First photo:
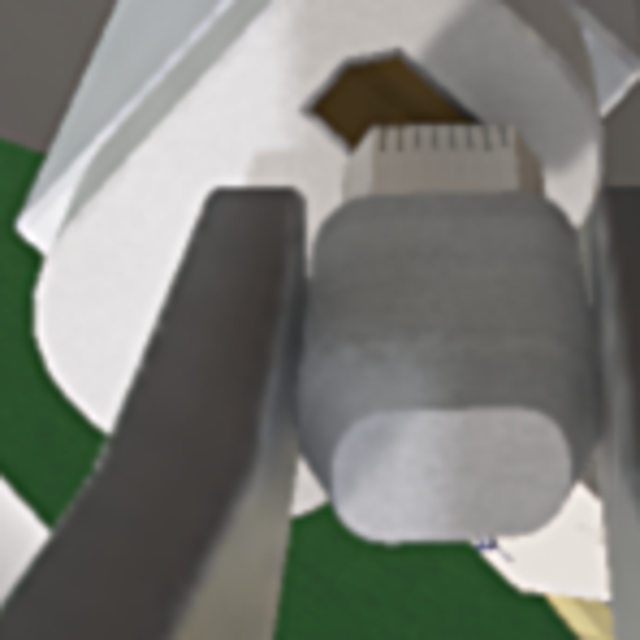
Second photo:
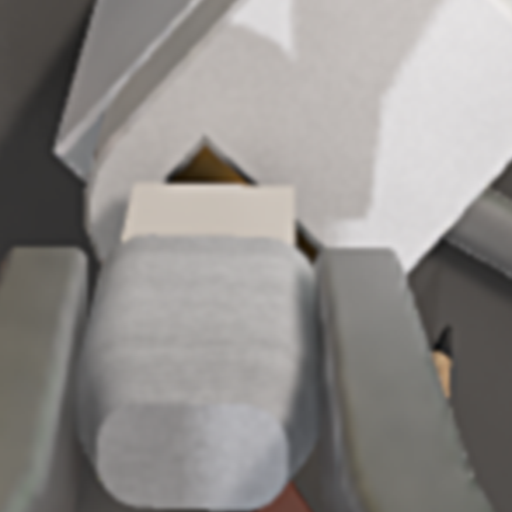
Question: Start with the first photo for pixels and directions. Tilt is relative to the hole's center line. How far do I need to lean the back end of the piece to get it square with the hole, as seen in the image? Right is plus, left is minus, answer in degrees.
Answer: -2°
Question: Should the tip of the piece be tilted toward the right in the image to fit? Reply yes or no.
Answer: yes
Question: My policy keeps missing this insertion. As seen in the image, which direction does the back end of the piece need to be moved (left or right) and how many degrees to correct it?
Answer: Left, 2 degrees
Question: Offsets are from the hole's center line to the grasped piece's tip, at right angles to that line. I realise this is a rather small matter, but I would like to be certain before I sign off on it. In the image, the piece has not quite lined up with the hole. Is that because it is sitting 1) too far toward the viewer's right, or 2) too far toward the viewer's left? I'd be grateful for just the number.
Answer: 1
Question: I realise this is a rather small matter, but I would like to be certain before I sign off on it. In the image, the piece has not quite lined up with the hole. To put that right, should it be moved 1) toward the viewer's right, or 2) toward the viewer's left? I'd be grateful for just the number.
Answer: 2
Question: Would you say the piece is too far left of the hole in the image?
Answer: No
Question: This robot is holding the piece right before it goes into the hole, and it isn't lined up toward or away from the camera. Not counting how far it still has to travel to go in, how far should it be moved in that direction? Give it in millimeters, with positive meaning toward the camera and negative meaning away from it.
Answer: +1.7 mm
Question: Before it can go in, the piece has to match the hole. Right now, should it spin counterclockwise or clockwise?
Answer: clockwise
